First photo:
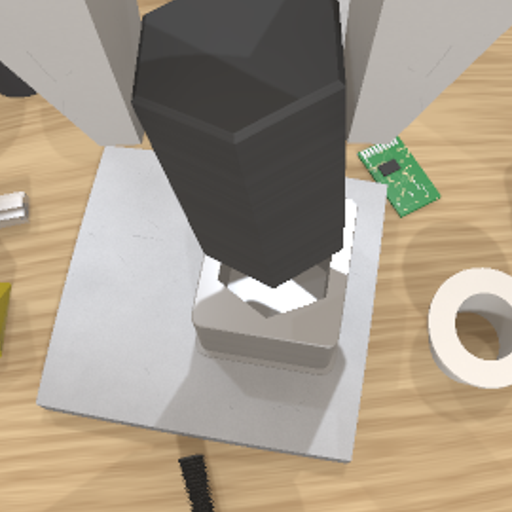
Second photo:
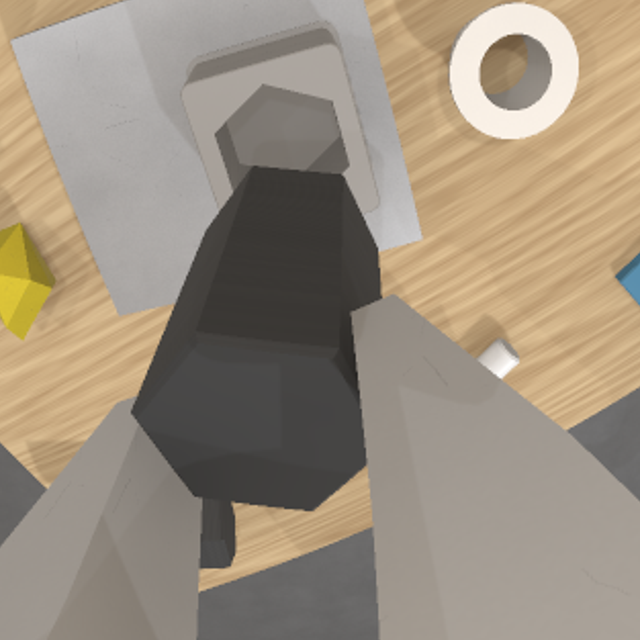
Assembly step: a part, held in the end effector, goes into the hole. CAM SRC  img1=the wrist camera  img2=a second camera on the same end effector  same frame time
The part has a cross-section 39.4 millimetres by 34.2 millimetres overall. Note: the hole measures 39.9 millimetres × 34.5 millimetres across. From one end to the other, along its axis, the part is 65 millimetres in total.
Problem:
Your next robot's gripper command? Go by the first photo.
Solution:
Tilt the part's rear end 6° to the right, pivoting on its tip. Twist it 10° clockwise, as seen from its rear end. Shift the part 1 mm to the right and 7 mm further from the camera. Then push it straight in.
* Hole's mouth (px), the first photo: (276, 259)
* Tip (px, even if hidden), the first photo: (273, 217)
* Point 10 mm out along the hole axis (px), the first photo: (277, 246)
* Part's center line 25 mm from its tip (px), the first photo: (263, 166)
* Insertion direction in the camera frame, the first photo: [0.00, 0.23, 0.97]
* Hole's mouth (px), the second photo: (282, 149)
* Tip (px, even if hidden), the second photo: (292, 237)
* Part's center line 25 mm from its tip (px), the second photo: (282, 295)
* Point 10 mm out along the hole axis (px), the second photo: (283, 161)
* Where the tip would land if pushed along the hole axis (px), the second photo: (288, 171)
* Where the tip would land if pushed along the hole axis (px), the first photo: (272, 278)
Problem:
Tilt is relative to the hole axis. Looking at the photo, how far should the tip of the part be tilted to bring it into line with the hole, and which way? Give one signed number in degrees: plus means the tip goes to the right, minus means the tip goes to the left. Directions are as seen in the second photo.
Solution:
-6°
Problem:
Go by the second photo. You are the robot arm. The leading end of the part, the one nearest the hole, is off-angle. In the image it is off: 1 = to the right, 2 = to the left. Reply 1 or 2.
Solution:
1
